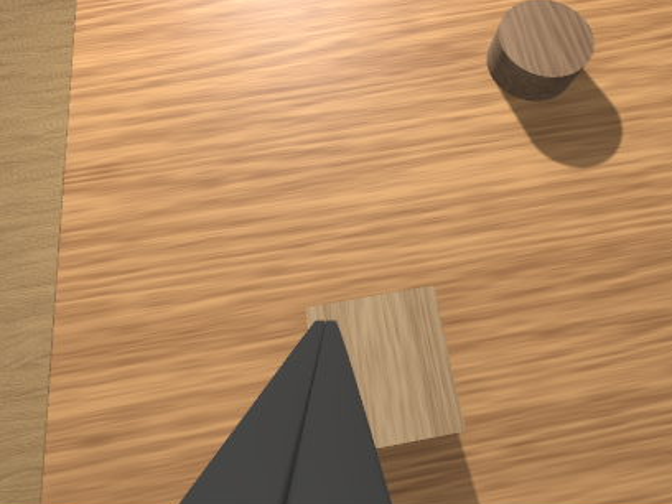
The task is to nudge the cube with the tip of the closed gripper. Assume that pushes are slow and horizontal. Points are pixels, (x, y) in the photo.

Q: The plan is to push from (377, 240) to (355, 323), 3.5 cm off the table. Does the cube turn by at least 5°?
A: Yes
